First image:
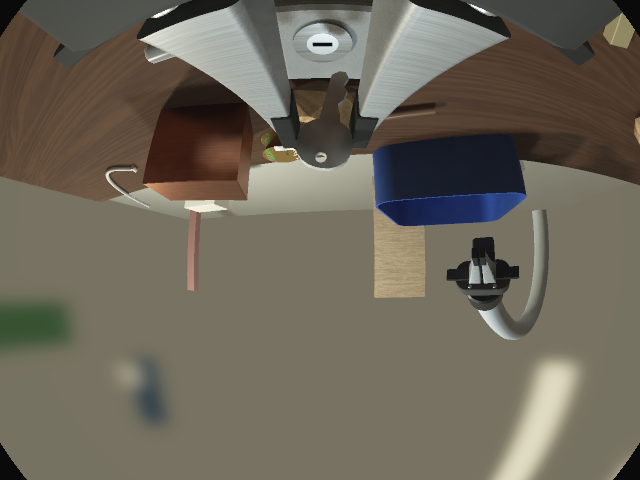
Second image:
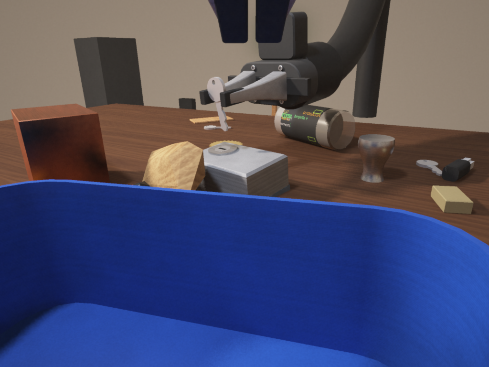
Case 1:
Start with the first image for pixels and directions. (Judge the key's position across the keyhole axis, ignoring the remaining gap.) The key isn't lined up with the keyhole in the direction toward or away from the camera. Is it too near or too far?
Too far

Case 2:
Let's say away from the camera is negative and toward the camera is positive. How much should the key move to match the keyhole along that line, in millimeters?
+1.1 mm

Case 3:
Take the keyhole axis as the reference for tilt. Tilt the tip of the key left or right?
Left

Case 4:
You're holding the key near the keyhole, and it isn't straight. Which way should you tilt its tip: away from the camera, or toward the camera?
toward

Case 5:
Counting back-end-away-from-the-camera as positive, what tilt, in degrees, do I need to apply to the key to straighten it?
3 degrees

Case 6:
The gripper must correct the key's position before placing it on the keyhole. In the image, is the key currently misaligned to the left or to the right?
To the right

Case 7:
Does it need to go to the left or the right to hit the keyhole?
left

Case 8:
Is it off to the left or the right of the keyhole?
right
